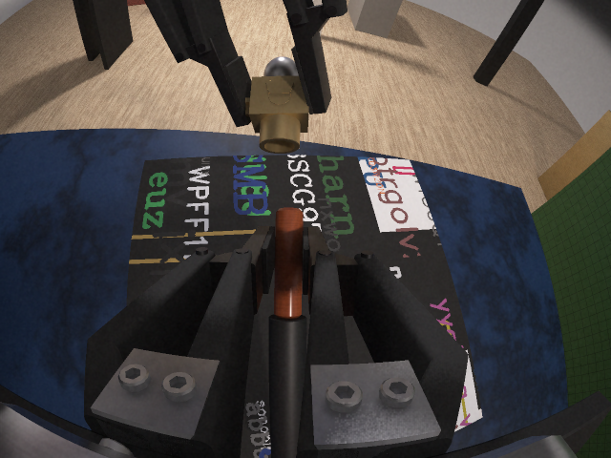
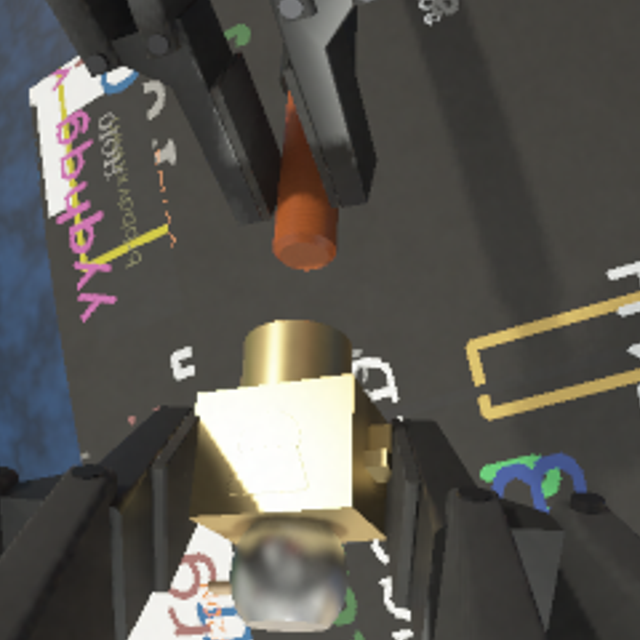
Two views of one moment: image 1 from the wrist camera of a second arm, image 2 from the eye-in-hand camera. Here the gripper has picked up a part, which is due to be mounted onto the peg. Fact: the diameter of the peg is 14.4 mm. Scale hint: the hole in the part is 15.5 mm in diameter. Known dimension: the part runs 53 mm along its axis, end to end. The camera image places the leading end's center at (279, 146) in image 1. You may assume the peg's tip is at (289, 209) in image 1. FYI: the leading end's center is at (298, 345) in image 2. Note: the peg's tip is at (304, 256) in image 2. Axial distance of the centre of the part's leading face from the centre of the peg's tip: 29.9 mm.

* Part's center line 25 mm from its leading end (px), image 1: (280, 104)
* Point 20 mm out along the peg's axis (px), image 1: (290, 173)
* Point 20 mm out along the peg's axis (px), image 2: (299, 334)
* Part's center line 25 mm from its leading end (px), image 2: (293, 468)
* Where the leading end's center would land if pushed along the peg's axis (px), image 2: (306, 219)
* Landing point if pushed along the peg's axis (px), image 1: (277, 204)
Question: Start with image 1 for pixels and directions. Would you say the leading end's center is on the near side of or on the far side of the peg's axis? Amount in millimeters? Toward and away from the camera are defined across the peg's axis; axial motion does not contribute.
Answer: 12.9 mm to the near side
